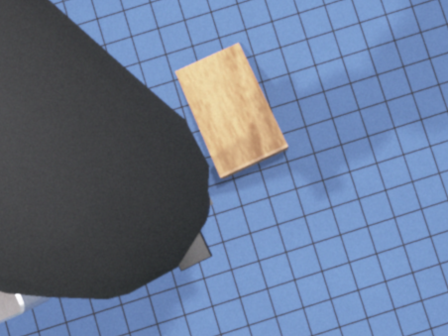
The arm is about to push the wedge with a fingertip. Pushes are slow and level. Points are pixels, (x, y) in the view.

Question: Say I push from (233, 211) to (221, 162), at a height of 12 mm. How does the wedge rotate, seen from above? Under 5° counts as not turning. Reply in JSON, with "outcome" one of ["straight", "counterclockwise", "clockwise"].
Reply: {"outcome": "clockwise"}

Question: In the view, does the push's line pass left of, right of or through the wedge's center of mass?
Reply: Left of it

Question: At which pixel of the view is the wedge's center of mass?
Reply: (237, 123)

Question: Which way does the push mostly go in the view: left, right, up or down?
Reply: up
